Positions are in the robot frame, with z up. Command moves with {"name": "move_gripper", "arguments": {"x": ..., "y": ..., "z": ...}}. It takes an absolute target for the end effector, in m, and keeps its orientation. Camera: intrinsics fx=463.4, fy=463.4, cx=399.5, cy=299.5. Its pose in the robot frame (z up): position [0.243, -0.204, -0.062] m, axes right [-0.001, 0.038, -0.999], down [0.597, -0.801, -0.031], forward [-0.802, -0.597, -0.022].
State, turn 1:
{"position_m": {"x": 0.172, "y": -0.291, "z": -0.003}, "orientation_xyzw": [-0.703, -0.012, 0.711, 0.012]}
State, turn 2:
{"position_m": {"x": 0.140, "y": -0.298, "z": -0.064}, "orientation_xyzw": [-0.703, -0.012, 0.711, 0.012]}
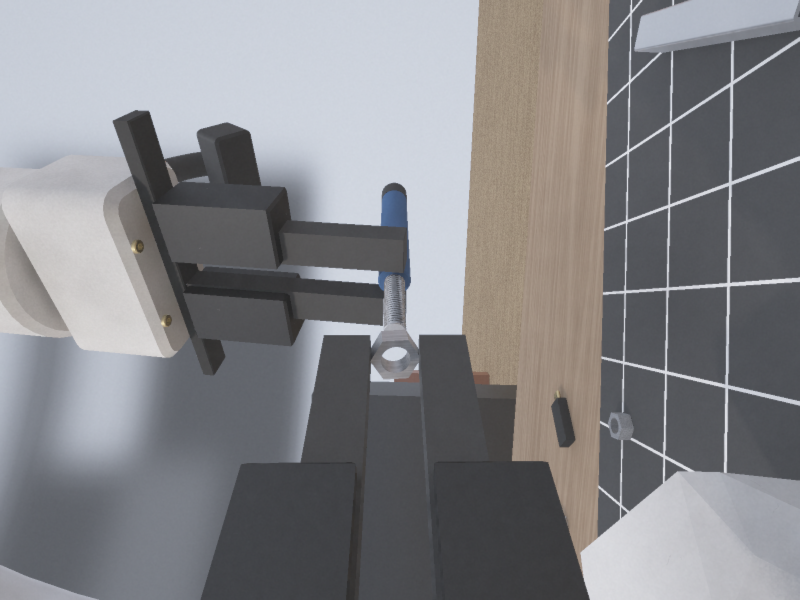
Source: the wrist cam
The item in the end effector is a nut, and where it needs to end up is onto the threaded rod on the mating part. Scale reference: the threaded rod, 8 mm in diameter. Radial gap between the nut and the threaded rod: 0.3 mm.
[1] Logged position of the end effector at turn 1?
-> {"x": 0.172, "y": -0.291, "z": -0.003}
